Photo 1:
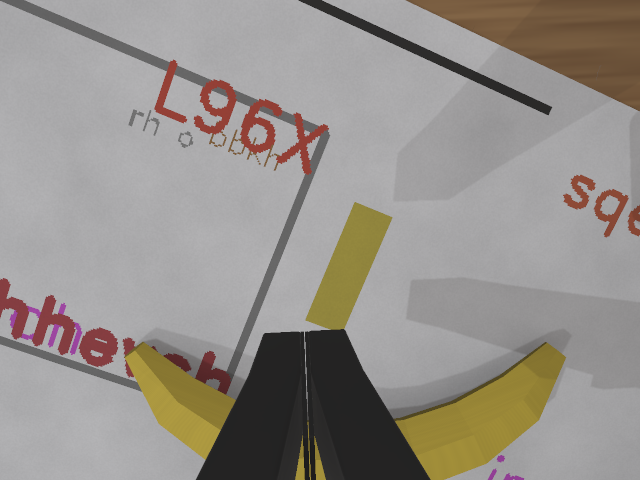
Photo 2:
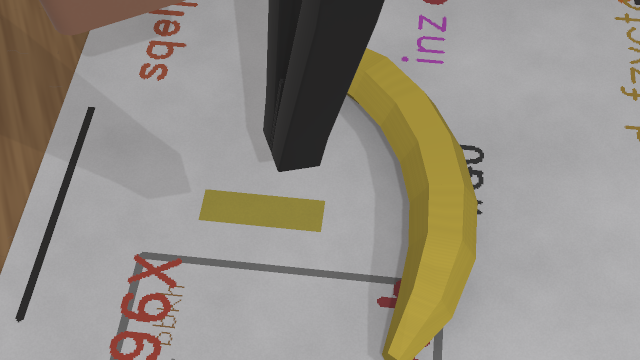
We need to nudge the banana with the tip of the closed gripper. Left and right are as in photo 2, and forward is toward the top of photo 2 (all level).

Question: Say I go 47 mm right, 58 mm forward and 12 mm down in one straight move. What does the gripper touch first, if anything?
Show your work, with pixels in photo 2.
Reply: Path of the gripper's tip: (291, 147) to (407, 57)
Height above the table: 61 mm to 49 mm
Nothing is in the way.
Answer: Nothing
